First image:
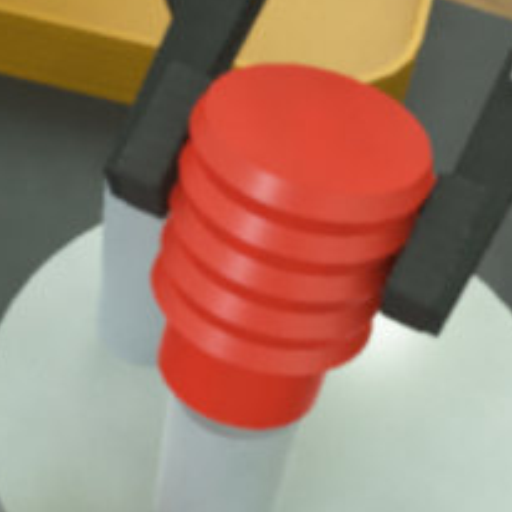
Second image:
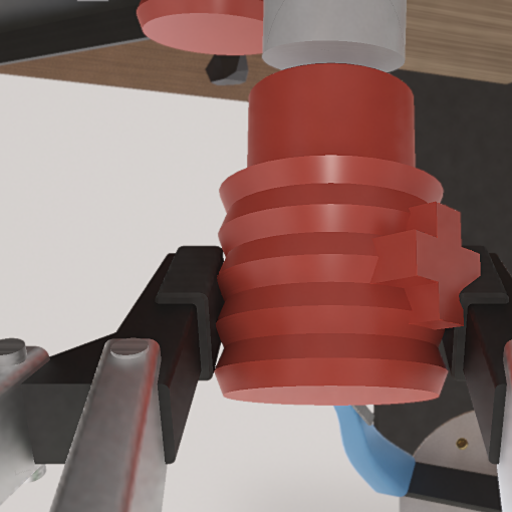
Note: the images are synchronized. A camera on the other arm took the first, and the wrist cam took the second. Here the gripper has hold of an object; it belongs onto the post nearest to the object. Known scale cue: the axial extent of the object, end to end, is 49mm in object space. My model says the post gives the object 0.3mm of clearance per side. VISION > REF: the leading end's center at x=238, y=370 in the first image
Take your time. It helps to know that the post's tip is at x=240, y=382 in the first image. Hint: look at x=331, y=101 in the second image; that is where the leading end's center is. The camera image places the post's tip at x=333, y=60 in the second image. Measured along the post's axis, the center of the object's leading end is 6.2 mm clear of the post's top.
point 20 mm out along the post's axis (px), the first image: x=255, y=310
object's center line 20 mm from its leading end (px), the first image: x=267, y=279
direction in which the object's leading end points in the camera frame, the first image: [-0.17, 0.75, 0.63]
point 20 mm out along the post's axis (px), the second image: x=329, y=182
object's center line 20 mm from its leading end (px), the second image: x=331, y=215
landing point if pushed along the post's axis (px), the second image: x=332, y=63
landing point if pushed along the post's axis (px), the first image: x=233, y=392

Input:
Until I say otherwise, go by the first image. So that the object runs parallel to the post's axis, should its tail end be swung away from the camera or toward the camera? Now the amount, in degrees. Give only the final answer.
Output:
toward, 12°

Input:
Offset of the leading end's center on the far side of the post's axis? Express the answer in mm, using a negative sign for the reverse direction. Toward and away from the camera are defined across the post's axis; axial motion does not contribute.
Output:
-2

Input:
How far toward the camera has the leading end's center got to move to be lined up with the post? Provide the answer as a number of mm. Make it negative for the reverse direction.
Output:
-2

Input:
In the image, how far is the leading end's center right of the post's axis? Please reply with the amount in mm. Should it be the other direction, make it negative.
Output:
-1

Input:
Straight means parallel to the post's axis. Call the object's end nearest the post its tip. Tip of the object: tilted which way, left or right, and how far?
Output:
5° to the left

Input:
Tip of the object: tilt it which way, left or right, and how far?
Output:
5° to the right

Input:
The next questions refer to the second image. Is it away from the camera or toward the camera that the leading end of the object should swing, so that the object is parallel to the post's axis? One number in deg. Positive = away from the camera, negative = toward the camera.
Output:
-13

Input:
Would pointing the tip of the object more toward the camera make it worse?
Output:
No
